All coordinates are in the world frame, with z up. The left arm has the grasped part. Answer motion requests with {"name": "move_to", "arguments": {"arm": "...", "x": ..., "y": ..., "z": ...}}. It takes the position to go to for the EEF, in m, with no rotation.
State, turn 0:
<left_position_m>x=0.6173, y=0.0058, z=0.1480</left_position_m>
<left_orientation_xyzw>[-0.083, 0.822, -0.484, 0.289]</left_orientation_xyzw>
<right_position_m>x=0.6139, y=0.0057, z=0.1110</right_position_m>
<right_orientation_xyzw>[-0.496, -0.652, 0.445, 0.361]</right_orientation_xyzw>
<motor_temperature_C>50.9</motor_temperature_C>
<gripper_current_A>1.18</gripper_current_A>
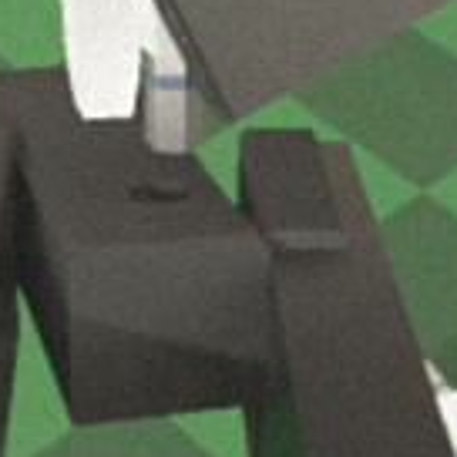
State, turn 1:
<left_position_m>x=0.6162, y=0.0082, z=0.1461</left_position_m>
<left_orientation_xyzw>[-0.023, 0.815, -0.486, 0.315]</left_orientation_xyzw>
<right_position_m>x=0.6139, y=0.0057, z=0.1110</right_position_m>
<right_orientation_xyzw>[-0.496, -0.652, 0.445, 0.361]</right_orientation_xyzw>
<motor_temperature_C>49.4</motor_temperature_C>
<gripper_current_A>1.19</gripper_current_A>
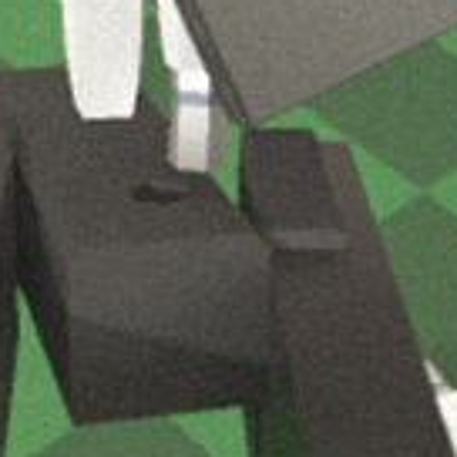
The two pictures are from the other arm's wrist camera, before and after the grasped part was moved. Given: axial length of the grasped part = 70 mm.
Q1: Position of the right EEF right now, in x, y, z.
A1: x=0.6139, y=0.0057, z=0.1110
